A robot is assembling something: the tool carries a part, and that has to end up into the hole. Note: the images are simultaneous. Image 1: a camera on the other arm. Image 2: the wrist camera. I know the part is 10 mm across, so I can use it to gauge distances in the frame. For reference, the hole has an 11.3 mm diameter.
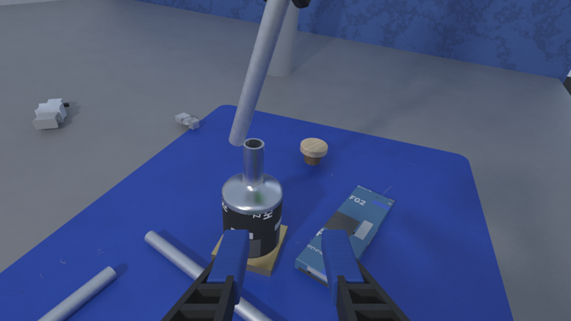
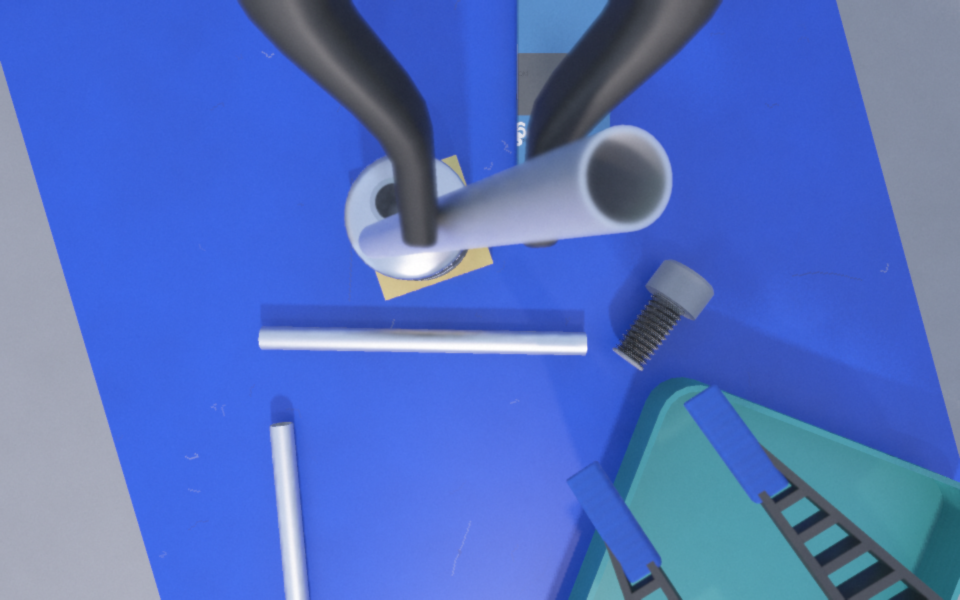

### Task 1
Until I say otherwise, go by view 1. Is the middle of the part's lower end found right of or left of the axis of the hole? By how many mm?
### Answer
11.1 mm left

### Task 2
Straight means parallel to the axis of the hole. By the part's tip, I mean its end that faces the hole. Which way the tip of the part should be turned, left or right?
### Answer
It should be turned to the right.

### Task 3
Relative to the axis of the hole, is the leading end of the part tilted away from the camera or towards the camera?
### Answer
away

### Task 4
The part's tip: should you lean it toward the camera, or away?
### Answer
toward

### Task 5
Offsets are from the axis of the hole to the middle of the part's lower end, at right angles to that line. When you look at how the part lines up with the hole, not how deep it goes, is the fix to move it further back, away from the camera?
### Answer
Yes
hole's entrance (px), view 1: (253, 143)
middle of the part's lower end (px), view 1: (236, 140)
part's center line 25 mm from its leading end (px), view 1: (245, 110)
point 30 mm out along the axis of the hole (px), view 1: (254, 101)
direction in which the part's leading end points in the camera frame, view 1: [-0.32, 0.67, 0.67]
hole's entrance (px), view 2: (394, 202)
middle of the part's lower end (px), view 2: (376, 241)
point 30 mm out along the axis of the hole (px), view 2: (379, 187)
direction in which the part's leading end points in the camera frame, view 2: [-0.31, -0.04, 0.95]
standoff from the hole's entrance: 5.7 mm
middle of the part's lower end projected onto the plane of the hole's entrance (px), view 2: (378, 242)
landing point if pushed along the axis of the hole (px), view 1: (236, 148)

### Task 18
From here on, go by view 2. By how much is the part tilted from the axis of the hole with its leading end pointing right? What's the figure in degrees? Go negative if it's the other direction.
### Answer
-18

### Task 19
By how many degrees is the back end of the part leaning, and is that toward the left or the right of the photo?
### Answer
18°, toward the right.
